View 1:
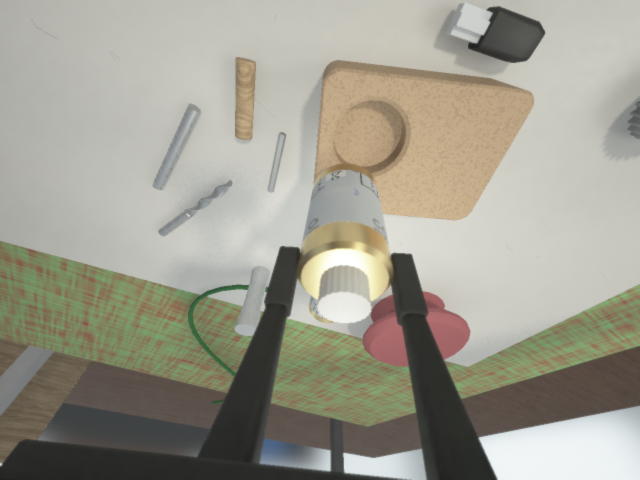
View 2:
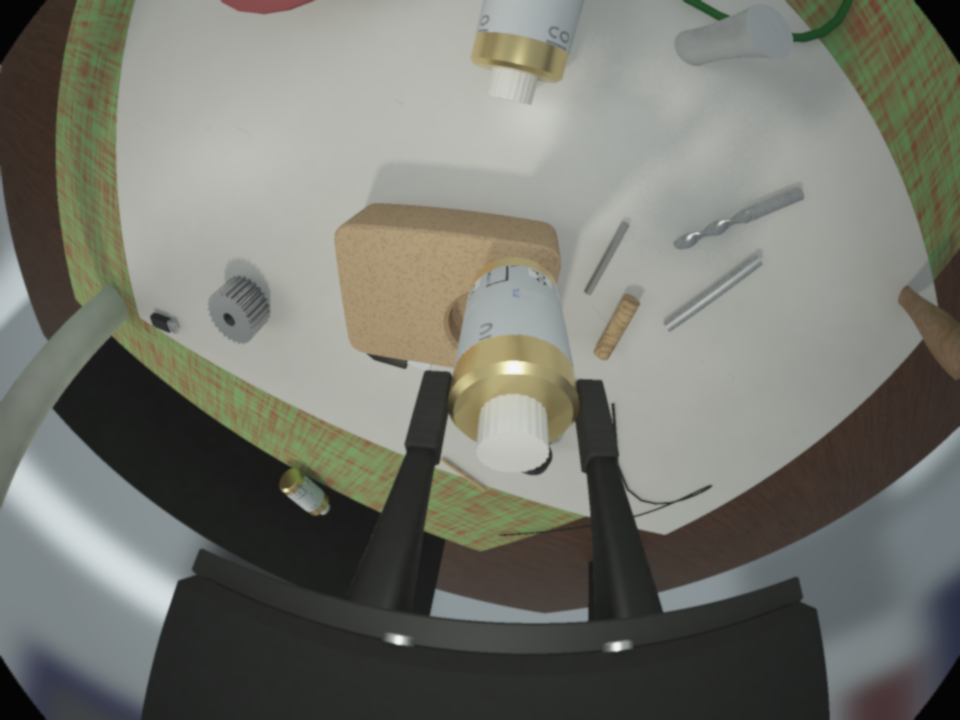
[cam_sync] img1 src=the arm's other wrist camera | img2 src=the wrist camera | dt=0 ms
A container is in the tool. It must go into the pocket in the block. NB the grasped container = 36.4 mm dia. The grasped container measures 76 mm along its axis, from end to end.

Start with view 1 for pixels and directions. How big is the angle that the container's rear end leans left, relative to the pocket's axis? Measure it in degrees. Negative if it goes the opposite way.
3

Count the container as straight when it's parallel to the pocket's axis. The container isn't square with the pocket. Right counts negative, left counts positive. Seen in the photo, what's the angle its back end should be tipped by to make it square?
-3°

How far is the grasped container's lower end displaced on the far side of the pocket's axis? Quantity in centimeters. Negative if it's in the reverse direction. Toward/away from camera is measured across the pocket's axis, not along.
2.07

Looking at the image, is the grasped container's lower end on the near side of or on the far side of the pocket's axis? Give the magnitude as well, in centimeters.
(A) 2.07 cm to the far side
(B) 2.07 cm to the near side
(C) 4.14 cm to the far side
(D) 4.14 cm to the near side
A
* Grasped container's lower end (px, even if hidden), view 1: (344, 192)
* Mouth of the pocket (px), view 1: (369, 141)
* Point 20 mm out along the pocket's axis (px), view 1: (375, 156)
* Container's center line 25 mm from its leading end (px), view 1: (344, 218)
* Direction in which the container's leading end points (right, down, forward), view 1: [0.08, -0.65, 0.75]
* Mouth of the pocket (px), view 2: (487, 328)
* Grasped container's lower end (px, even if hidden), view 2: (513, 295)
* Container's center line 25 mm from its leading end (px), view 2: (513, 330)
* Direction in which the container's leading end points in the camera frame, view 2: [0.08, -0.65, 0.75]
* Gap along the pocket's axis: 0.98 cm
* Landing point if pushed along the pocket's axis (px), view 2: (515, 284)
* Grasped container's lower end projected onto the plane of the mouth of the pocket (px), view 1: (343, 184)

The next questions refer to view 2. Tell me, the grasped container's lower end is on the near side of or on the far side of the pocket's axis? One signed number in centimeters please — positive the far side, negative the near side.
-2.62
